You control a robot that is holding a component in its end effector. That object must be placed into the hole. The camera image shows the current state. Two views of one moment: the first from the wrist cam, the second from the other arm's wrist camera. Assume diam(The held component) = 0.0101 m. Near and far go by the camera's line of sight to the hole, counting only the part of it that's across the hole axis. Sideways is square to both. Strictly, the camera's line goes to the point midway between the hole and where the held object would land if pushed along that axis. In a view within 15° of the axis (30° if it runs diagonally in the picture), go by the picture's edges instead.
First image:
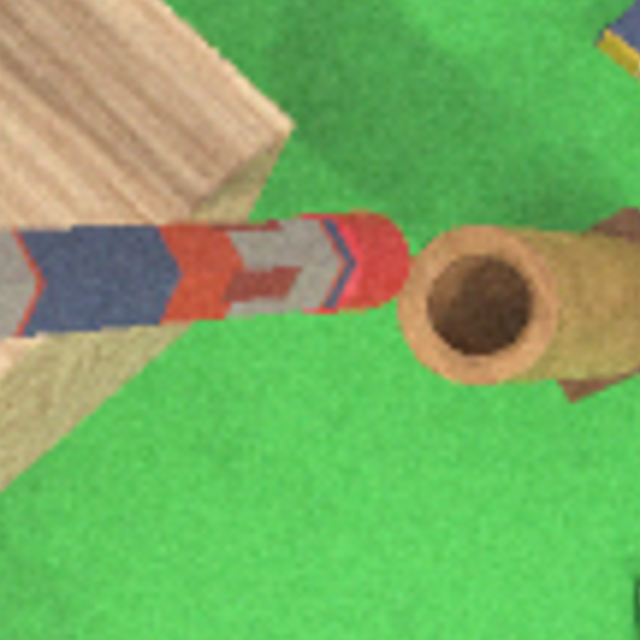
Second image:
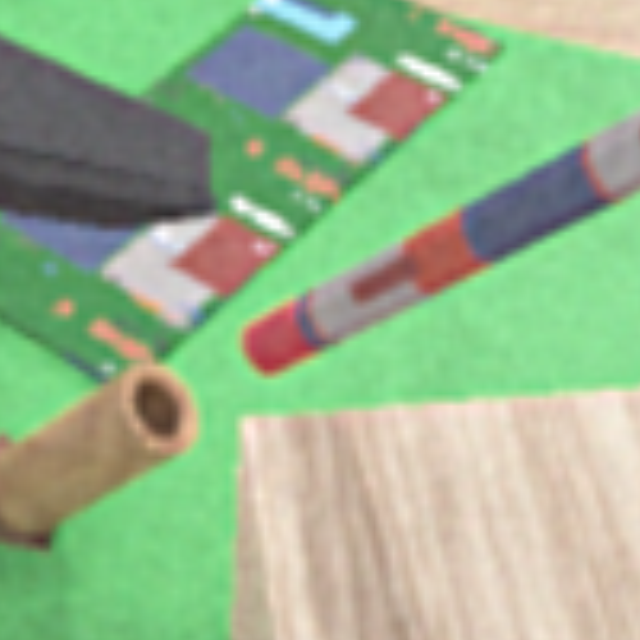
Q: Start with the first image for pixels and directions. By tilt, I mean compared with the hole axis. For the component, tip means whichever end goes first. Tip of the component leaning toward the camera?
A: Yes
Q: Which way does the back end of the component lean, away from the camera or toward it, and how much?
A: Away from the camera, 3.0 degrees.
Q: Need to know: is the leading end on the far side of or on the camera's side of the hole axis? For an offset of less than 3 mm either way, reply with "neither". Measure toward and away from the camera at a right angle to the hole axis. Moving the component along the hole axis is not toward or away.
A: neither
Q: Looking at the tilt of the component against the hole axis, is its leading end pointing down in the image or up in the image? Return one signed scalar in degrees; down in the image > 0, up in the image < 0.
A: -2.8
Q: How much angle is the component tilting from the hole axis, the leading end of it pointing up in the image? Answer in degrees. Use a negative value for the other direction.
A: 2.8
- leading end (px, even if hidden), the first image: (367, 260)
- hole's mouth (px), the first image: (474, 305)
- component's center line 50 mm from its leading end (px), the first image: (97, 277)
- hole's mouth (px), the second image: (161, 407)
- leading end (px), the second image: (257, 352)
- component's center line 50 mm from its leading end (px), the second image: (509, 219)
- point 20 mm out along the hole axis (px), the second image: (236, 361)
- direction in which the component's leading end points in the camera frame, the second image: [-0.68, 0.31, 0.66]
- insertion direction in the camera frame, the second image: [-0.63, 0.34, 0.70]
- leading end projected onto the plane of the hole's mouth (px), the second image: (148, 418)
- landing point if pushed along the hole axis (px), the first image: (471, 265)
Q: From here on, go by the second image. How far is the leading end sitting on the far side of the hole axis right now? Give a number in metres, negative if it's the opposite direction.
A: -0.0044
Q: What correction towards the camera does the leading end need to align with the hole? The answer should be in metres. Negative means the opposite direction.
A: -0.0044
